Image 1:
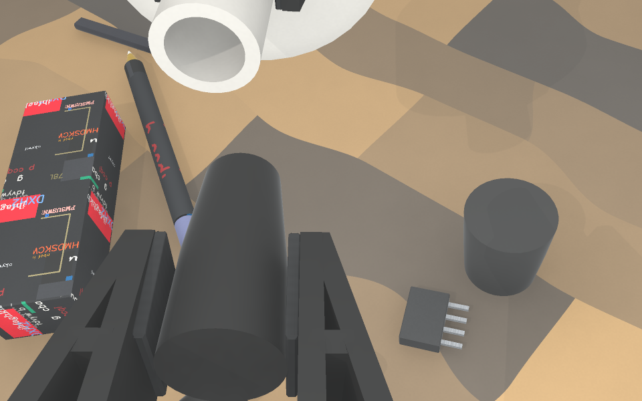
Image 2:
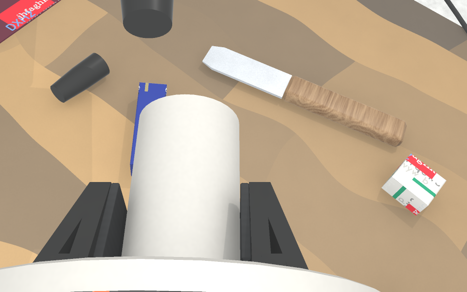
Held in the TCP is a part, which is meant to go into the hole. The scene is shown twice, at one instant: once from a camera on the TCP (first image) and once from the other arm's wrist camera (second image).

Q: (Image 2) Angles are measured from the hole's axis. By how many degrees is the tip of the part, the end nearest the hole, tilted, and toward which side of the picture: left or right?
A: 7° to the right
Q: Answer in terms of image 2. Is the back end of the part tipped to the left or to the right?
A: left
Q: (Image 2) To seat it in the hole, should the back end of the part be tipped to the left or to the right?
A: right
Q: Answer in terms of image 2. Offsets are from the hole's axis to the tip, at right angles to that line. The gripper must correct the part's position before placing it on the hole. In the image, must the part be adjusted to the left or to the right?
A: To the right
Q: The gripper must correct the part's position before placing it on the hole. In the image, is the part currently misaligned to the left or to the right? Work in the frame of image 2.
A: To the left
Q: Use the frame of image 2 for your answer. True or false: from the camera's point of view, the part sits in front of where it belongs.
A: False
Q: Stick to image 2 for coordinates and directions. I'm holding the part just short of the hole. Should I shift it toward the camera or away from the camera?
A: I should shift it toward the camera.
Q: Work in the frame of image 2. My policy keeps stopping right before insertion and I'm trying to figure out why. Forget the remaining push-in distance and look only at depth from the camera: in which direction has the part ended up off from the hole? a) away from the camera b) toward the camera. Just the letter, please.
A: a
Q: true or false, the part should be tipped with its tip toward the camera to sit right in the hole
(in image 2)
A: true
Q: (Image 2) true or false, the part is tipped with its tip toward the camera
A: false
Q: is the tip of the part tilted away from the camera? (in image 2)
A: yes
